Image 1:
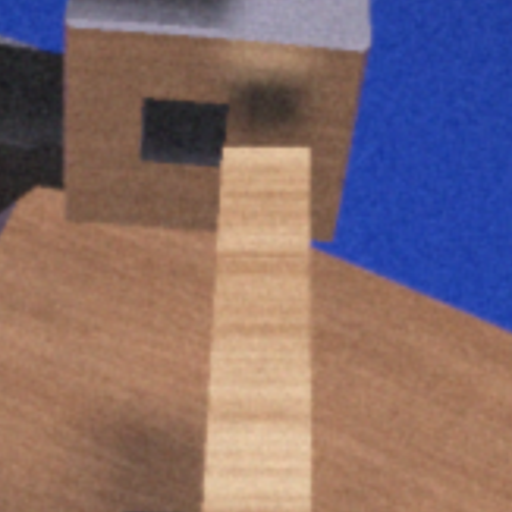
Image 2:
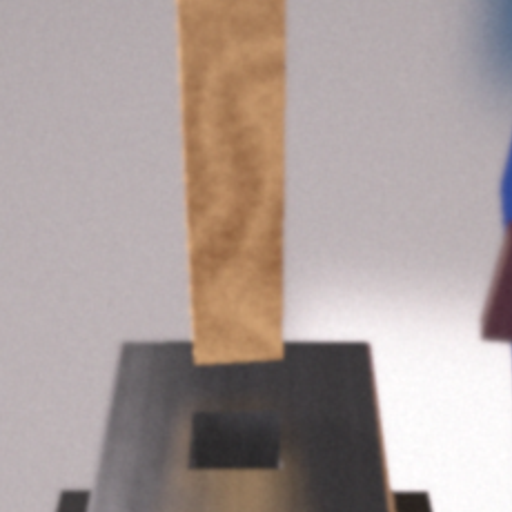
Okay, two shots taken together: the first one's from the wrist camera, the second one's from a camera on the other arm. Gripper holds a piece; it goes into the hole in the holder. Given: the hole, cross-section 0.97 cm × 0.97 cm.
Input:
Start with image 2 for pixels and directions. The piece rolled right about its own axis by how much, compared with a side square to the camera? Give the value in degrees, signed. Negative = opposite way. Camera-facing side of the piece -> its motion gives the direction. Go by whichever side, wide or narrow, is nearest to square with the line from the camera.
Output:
+4
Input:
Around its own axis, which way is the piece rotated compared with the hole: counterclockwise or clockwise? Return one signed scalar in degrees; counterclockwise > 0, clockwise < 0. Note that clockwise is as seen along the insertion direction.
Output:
+6
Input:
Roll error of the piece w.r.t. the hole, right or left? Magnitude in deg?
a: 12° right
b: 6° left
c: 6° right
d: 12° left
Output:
c
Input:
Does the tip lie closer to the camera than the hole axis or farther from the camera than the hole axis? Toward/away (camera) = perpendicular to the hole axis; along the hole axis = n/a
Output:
Farther
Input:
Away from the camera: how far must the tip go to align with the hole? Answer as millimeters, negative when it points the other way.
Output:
-10
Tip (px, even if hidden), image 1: (266,176)
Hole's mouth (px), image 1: (183,133)
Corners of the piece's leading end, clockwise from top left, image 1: (227,147), (305,148), (304,204), (229,203)
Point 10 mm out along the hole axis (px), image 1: (177,192)
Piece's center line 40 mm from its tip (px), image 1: (259,466)
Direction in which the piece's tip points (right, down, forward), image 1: [0.01, -0.83, 0.55]
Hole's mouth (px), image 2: (235,439)
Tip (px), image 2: (235,339)
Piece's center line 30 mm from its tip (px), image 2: (230,80)
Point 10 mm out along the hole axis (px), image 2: (233,363)
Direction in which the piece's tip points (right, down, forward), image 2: [0.00, 0.72, 0.70]
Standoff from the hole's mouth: 6 mm
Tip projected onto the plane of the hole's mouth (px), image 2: (236,385)
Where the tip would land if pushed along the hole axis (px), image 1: (267,139)
